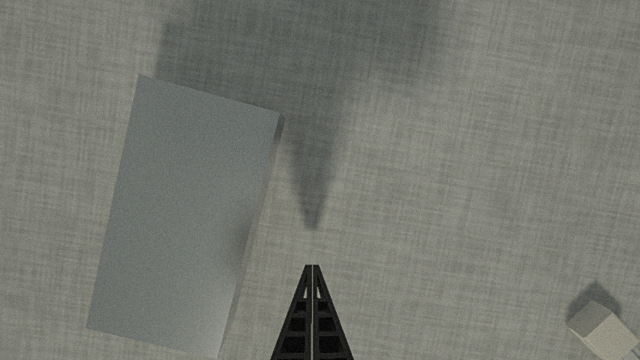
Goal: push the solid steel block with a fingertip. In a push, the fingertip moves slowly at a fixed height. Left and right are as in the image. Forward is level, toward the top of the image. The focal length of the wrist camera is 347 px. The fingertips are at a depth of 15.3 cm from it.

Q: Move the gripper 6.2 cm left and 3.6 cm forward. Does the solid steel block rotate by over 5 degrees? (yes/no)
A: yes

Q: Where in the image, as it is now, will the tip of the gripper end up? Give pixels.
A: (165, 187)

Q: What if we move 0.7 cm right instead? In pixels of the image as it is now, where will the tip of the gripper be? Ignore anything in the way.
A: (328, 268)
